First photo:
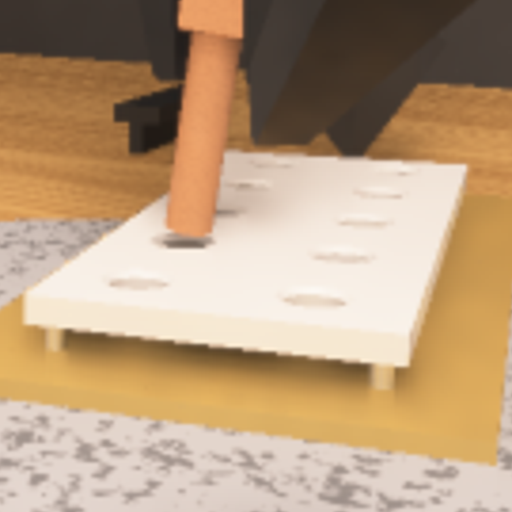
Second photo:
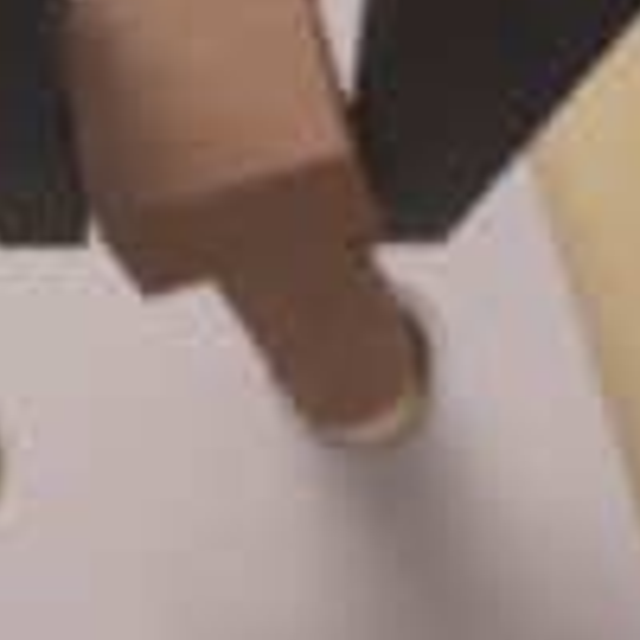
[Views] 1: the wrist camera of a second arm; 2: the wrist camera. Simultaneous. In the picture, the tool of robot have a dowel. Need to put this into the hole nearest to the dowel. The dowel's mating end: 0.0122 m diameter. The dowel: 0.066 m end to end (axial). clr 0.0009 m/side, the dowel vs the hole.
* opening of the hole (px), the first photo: (182,240)
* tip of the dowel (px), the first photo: (188,228)
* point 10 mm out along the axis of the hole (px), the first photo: (183,202)
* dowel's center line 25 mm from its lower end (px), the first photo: (202,133)
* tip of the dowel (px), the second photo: (345,360)
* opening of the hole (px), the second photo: (358,360)
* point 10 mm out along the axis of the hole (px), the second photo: (359,329)
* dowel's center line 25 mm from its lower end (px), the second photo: (299,274)
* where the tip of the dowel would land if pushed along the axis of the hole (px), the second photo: (345,369)
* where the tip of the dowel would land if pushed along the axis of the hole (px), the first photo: (188,240)
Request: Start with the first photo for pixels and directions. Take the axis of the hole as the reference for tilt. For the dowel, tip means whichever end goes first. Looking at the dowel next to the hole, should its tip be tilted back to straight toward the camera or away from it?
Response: Its tip should be tilted back toward the camera.
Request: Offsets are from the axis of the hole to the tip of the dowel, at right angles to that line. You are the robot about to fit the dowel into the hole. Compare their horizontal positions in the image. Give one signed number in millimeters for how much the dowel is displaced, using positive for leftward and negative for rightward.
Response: -1.4 mm
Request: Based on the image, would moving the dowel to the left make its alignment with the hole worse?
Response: No
